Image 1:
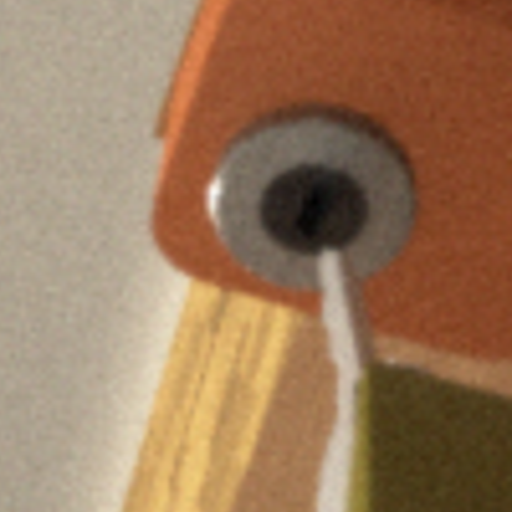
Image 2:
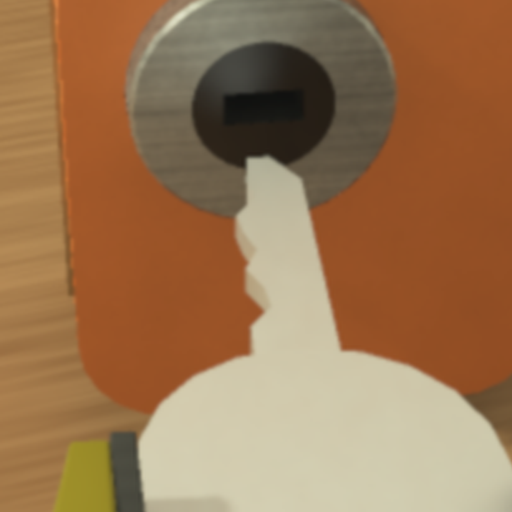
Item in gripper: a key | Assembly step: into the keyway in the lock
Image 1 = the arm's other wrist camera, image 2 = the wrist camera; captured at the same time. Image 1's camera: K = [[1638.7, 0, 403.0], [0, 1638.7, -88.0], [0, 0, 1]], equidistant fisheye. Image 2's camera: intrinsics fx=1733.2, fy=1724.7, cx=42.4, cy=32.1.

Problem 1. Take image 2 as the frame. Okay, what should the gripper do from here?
Tilt the key's rear end 3° right and 8° toward the camera, pivoting on its tip. Move the key 0.0019 m right and 0.0022 m toward the camera. Then push it straight in.
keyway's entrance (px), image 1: [314, 210]
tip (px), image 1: [331, 256]
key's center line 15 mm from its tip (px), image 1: [350, 350]
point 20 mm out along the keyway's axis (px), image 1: [309, 322]
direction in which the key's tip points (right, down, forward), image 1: [-0.16, -0.45, 0.88]
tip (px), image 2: [257, 168]
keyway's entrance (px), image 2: [263, 107]
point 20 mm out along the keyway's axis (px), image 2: [302, 231]
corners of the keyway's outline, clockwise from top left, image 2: [222, 94], [304, 88], [304, 120], [223, 125]
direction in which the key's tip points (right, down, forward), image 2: [-0.02, -0.55, 0.84]
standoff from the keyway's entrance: 0.0058 m
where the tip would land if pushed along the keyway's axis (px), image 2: [248, 135]
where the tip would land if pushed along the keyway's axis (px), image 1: [332, 226]
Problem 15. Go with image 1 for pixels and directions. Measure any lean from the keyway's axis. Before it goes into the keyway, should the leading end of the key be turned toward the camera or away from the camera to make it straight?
away
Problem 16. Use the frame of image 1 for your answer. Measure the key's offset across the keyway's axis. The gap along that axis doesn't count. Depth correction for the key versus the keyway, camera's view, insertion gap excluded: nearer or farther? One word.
nearer
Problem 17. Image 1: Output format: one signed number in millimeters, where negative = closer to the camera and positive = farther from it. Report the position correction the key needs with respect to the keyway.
-2.0
